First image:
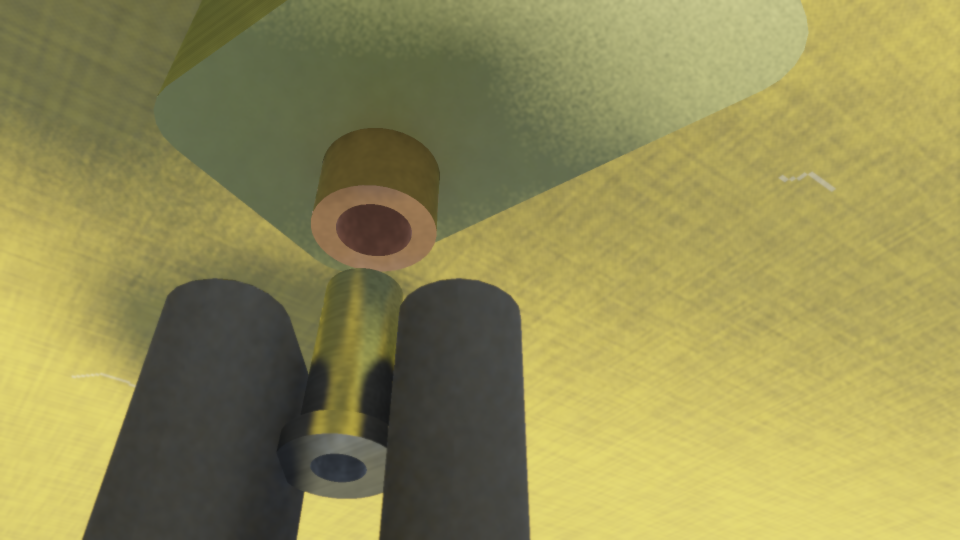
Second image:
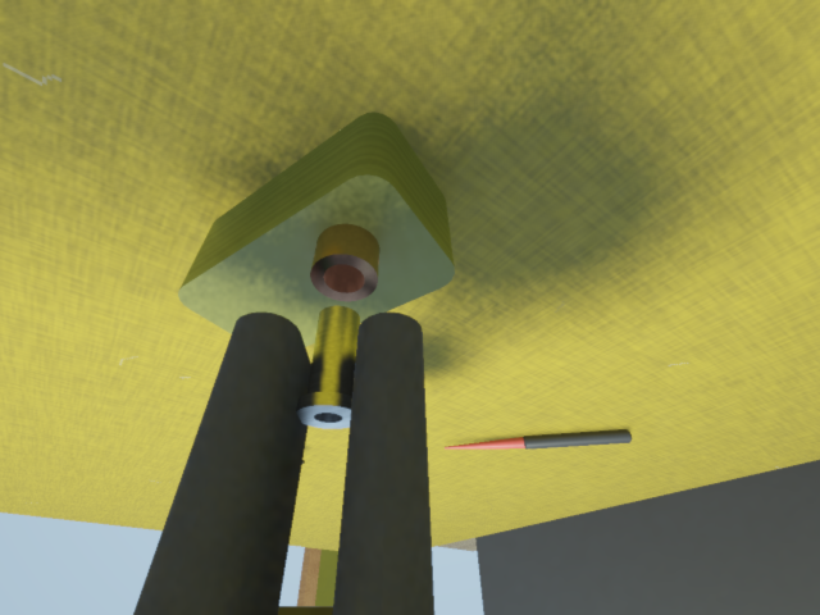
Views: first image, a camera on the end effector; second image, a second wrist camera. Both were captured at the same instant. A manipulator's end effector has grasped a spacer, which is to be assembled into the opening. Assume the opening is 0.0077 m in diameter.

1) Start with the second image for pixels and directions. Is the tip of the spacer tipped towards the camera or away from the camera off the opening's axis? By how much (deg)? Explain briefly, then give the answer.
Tip at [339, 317]
10 mm back along its center line: [333, 369]
If it were straight, that would be at [333, 367]
The difference has a component of 2.5 px away from the camera
At about 3.3 px/mm, that's 2.5 / 3.3 = 0.8 mm
Its rear end leans asin(0.8 / 10) = 5° that way, so its tip points towards the camera
=> towards, 5°
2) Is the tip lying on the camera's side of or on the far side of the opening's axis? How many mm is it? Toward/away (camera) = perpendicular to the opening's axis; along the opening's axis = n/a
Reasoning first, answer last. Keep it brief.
The second image: tip at [339, 317], opening at [344, 279]
The first image: tip at [364, 295], opening at [374, 231]
Let g be the gap along the axis, d the offset away from the second image's camera, and s the offset to the right in the second image
s ≈ 0.1 mm
In the second image it looks 6.8 mm out along the axis: 0.72 g + 0.69 d = 6.8
In the first image it looks 6.0 mm out along the axis: 0.73 g - 0.68 d = 6.0
Solving: g = 8.8 mm, d = 0.6 mm
=> far side, 0.6 mm
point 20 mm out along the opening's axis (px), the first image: [351, 404]
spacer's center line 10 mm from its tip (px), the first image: [351, 383]
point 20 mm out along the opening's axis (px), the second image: [332, 371]
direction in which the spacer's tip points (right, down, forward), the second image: [0.00, -0.81, 0.59]
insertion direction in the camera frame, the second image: [0.00, -0.76, 0.65]
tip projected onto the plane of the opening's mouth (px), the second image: [344, 281]
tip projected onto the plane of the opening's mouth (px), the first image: [373, 226]
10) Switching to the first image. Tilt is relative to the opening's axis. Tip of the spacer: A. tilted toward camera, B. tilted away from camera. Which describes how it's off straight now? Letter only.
B
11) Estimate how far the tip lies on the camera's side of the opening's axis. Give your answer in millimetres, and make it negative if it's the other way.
0.6
